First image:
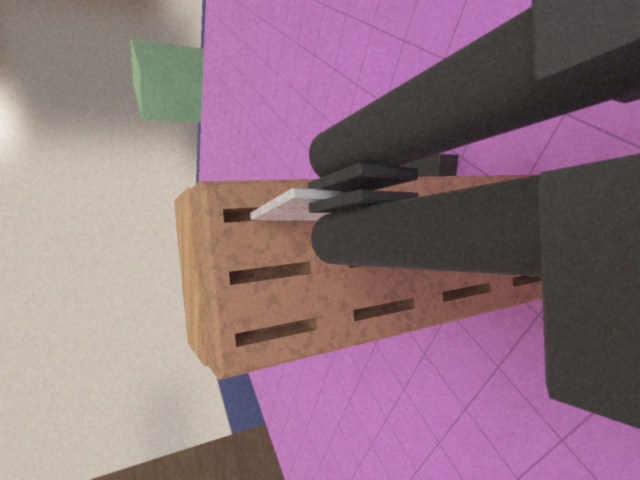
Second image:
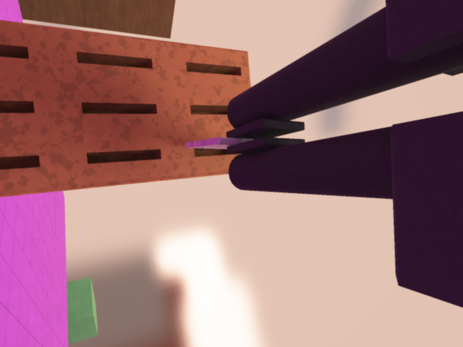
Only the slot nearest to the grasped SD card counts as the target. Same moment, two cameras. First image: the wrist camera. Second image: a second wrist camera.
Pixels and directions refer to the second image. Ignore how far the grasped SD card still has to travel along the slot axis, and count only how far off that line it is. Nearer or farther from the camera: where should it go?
farther
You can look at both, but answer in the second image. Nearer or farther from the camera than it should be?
nearer
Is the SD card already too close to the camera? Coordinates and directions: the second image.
Yes
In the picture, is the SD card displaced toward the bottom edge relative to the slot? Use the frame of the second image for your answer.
No
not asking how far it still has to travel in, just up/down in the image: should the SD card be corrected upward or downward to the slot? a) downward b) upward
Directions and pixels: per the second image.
a
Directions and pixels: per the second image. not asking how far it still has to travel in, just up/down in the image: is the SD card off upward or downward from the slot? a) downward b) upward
b
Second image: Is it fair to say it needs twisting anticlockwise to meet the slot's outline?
Yes
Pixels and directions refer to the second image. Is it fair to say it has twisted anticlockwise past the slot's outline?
No
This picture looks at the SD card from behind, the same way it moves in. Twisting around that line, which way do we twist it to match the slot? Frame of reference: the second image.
Counterclockwise.
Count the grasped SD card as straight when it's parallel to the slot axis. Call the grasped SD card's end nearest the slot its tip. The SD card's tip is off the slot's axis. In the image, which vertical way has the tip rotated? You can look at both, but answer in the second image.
Up
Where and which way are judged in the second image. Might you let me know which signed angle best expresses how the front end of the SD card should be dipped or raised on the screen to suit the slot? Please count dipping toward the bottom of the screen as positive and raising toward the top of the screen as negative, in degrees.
+4°
